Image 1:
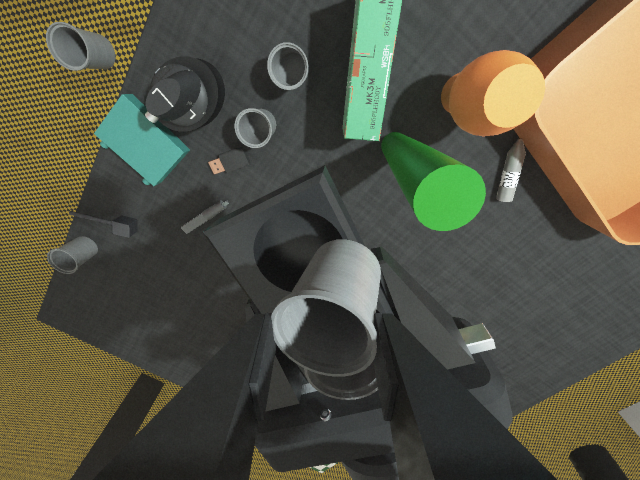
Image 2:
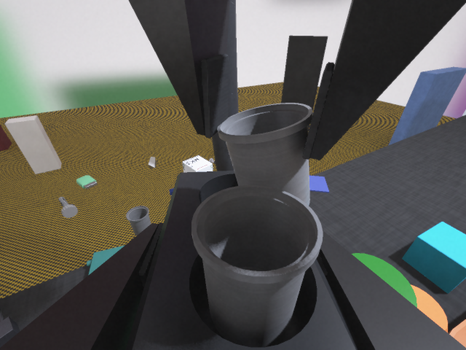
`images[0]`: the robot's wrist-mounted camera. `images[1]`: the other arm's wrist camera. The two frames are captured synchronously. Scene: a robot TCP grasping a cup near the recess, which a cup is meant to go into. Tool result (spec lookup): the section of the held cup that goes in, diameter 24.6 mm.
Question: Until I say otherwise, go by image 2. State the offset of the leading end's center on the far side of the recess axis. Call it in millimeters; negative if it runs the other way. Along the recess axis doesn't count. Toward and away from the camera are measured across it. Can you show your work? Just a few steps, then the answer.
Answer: Image 2: leading end at [275, 200], recess at [238, 192]
Image 1: leading end at [345, 269], recess at [299, 254]
Let g be the gap along the axis, d the offset away from image 2's camera, and s the offset to the right in image 2
s ≈ 15.3 mm
In image 2 it looks -2.5 mm out along the axis: 0.82 g + 0.56 d - 0.06 s = -2.5
In image 1 it looks 0.6 mm out along the axis: 0.47 g - 0.75 d - 0.47 s = 0.6
Solving: g = 3.6 mm, d = -8.1 mm
Answer: -8.1
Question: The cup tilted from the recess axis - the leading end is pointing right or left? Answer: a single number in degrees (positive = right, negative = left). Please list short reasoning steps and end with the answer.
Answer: Leading end at [275, 200]
30 mm back along its center line: [263, 124]
If it were straight, that would be at [285, 122]
The difference has a component of 21.5 px left
At about 3.24 px/mm, that's 21.5 / 3.24 = 6.6 mm
Its rear end leans asin(6.6 / 30) = 13° that way, so its leading end points right
Answer: 13
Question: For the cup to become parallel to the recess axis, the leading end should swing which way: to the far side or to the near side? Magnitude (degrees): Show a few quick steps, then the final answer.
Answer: If it were straight, the cup would be seen about 54° from end-on
It's seen about 52° from end-on
Its rear end leans 54 - 52 = 2° to the near side, so its leading end points to the far side
Answer: near side, 2°
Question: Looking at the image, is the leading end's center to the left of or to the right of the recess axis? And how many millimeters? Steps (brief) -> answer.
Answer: Leading end at [275, 200], recess at [238, 192]
Gap along the axis ≈ 3.5 mm
Pushed straight in, it lands at [275, 207]
Its miss has a component of 37.5 px right
Scale that way ≈ 2.45 px/mm
Offset = 37.5 / 2.45 = 15.3 mm
Answer: right, 15.3 mm
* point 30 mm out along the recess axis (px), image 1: [284, 304]
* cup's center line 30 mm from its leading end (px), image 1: [323, 332]
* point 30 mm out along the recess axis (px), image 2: [239, 123]
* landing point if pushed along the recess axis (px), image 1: [345, 265]
